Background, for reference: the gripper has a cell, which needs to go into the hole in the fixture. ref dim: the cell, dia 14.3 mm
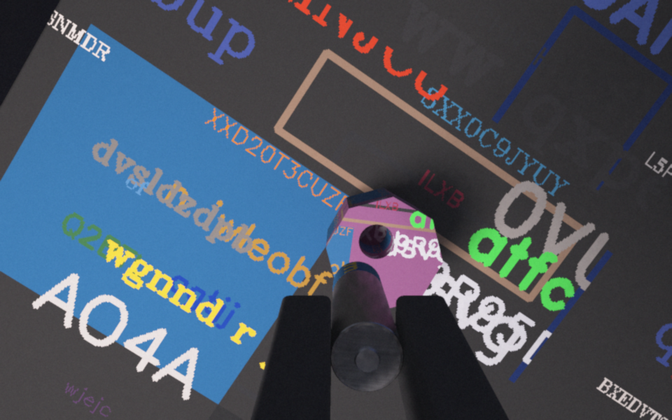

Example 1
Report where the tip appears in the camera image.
(356, 284)

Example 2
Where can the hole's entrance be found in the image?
(376, 241)

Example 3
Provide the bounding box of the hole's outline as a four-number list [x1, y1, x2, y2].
[358, 224, 394, 258]

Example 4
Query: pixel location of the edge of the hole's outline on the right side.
(394, 241)

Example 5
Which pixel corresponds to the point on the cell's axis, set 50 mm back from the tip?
(367, 357)

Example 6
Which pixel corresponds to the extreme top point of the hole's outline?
(376, 224)

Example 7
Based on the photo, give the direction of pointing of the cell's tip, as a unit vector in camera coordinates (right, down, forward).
[0.00, -0.12, 0.99]

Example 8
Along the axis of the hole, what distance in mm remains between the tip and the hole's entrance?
Unclear when looking along the axis: roughly 50 to 72 mm. A side view would settle it.

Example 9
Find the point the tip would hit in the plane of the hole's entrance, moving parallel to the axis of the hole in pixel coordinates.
(350, 240)

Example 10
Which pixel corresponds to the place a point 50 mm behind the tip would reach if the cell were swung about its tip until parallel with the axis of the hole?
(368, 360)

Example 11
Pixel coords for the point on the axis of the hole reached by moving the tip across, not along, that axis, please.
(395, 286)

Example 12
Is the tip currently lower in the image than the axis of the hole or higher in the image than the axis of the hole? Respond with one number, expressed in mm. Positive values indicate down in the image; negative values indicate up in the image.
-0.7

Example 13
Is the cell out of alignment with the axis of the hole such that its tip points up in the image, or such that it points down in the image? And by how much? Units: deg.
down, 0.6 degrees
